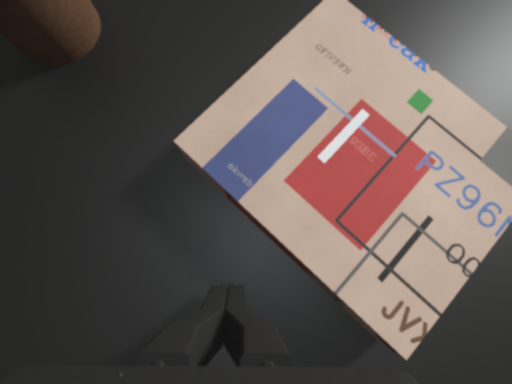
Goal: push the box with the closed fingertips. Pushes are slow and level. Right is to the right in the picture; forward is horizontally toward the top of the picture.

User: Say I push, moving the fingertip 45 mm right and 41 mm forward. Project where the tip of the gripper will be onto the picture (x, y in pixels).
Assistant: (307, 224)

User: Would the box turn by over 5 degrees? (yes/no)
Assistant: no

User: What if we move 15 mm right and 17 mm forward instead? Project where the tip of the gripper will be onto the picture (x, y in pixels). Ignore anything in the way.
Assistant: (256, 268)
